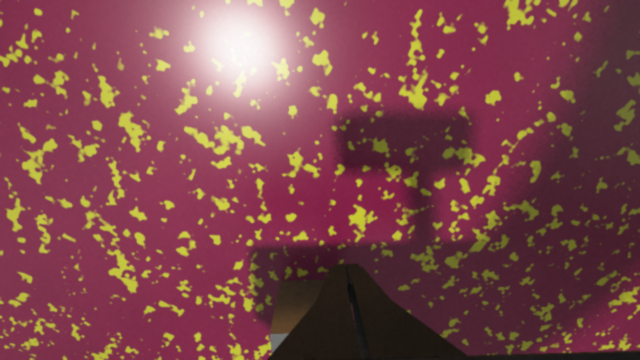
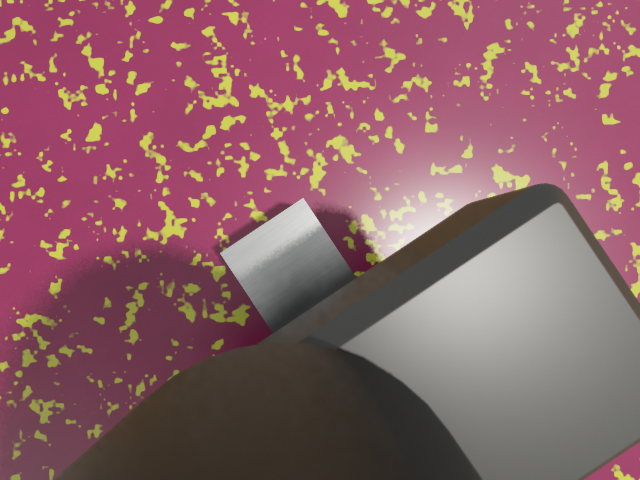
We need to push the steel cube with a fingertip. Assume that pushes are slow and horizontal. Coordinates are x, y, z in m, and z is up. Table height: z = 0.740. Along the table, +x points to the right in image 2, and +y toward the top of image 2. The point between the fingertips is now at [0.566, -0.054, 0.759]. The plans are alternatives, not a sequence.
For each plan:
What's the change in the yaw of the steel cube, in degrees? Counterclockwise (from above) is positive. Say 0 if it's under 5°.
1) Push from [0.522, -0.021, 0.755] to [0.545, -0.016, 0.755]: 0
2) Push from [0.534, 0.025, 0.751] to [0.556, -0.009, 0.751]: 0
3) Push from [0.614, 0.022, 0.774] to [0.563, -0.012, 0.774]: 0
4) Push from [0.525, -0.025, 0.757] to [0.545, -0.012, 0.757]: -8
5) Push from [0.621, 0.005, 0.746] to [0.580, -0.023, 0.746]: -33
